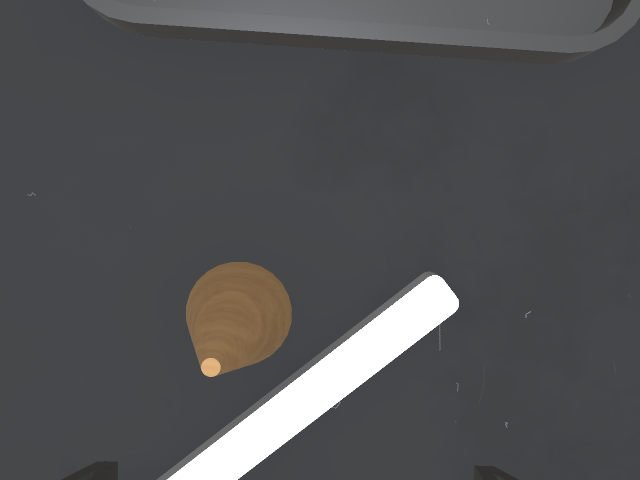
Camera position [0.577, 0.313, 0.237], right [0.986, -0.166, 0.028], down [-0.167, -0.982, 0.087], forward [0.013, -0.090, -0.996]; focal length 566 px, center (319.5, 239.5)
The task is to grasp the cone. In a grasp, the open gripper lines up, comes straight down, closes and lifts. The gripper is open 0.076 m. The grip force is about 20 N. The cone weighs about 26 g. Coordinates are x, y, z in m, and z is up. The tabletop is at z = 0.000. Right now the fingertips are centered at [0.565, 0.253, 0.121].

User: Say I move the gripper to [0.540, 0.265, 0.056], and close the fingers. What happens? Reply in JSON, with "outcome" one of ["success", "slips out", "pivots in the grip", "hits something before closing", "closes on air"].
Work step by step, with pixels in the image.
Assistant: Open fingertips: [100, 352] and [335, 357]
Their height above the table: 0.056 m
Way in: clear.
The fingers overlap it by 0.017 m from their tips.
Width at the pads: 0.014 m
Once gripped, the pads press on it about 15° from head-on.
Weight: about 26 g
Center of mass: [232, 325], 0.001 m horizontally from the middle of where it's gripped
The pads can hold that.
Answer: {"outcome": "success"}

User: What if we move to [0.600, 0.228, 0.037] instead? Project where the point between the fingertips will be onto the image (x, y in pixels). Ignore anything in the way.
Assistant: [405, 408]

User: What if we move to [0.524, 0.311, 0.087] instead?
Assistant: [107, 232]
